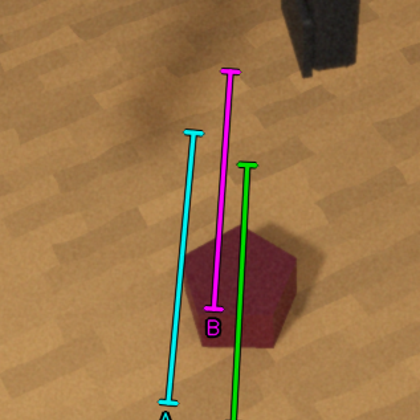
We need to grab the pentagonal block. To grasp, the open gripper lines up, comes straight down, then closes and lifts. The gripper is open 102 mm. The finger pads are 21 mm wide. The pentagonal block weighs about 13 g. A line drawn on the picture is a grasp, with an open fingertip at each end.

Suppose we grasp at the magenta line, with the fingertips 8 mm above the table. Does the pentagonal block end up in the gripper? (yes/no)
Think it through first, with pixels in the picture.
Open fingertips: (213, 308) and (230, 71)
Way in: a finger hits the pentagonal block at (190, 291).
Answer: no
